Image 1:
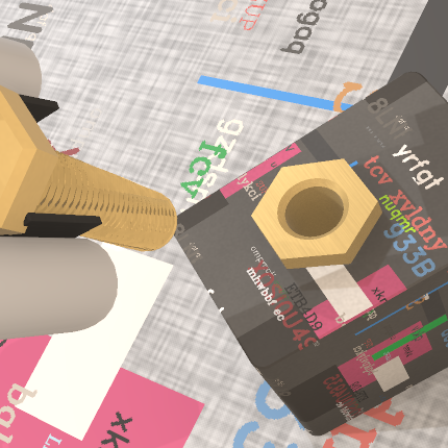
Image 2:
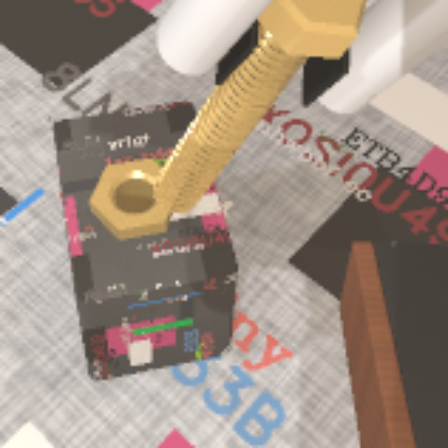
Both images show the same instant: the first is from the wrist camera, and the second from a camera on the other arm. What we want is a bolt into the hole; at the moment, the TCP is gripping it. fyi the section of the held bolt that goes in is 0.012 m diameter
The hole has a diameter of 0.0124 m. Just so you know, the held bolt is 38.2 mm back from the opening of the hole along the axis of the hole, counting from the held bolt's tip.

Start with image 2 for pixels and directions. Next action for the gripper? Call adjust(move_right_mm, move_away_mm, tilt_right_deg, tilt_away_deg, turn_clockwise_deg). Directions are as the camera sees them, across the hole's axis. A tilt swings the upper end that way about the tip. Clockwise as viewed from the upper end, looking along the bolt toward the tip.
adjust(-10.3, 27.6, -20, 6, 0)

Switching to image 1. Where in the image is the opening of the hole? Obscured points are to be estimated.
x=312, y=208

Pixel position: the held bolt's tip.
x=148, y=221

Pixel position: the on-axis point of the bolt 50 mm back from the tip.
x=40, y=186

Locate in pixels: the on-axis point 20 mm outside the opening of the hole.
x=289, y=163

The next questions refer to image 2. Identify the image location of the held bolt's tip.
x=174, y=192

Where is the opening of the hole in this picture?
x=135, y=192

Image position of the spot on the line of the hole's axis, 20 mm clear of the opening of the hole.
x=132, y=150

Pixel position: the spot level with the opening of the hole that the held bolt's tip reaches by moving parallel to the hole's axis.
x=175, y=274

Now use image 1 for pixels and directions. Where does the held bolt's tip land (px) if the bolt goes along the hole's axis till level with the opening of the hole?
x=210, y=299

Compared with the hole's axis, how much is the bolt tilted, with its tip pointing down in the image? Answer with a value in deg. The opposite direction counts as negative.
-21

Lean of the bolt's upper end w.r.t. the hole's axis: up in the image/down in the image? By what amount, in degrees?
Down, 21°
